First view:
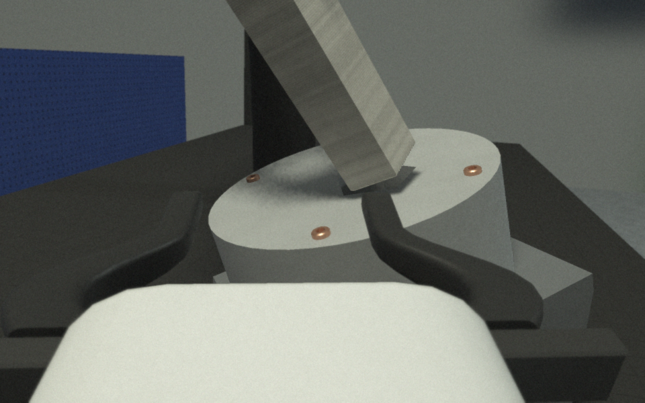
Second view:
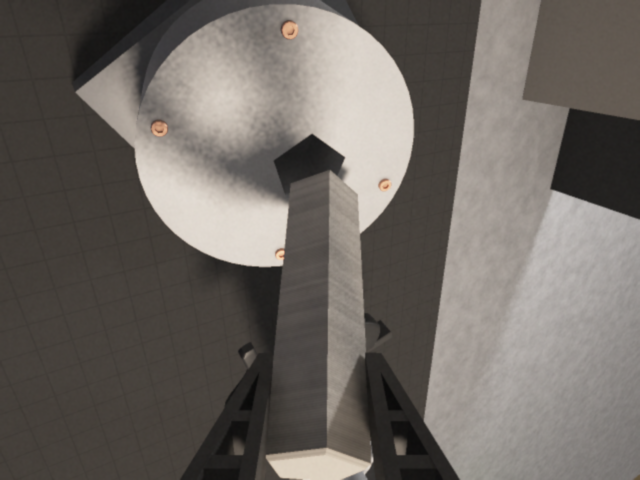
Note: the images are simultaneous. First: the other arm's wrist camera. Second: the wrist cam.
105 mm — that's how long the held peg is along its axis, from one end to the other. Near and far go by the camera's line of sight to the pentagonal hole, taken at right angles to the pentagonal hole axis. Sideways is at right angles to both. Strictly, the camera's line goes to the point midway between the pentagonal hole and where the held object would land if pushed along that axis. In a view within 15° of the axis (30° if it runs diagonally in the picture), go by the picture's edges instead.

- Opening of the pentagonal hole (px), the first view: (374,178)
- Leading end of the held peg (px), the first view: (379,165)
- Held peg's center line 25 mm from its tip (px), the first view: (344,107)
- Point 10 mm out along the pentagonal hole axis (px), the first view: (368,152)
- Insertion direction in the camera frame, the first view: [0.24, 0.90, 0.36]
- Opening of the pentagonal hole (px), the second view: (309,169)
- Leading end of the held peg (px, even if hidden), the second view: (322,194)
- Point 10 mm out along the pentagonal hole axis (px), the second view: (315,181)
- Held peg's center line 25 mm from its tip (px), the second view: (321,239)
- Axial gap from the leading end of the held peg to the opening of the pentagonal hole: 7.4 mm
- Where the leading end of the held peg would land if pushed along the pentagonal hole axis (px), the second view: (318,186)
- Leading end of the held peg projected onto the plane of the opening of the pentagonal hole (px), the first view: (383,184)

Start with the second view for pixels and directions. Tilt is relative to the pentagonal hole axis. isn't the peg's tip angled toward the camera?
yes

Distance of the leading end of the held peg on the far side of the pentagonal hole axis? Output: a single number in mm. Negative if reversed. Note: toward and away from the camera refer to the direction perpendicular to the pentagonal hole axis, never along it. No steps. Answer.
+9.2

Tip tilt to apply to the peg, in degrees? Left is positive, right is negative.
+18.8°

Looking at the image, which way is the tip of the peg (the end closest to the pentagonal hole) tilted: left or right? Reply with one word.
right

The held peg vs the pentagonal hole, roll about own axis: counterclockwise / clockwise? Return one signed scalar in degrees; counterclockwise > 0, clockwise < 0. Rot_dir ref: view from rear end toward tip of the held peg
-5.2

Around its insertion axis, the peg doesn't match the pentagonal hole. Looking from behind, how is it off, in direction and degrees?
Clockwise by 5.2°

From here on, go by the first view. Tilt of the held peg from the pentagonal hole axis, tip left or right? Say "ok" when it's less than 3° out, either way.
Right

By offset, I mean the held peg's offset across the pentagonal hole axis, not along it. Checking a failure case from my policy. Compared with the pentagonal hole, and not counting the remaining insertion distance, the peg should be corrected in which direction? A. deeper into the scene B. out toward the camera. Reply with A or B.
A

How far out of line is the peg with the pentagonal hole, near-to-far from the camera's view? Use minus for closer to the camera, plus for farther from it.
-8.8 mm
